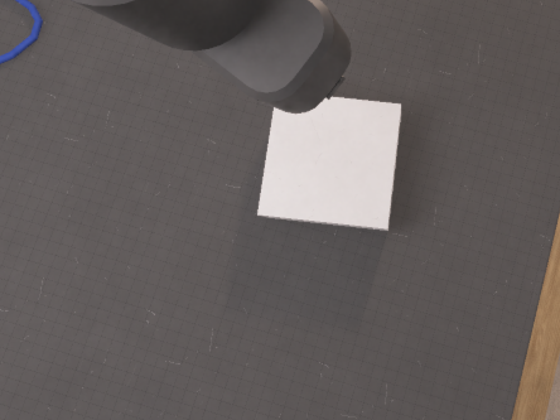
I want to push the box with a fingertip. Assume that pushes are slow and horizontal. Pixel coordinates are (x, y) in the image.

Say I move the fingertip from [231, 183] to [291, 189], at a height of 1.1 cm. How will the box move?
It slides, and turns counterclockwise by about 20° (seen from above).
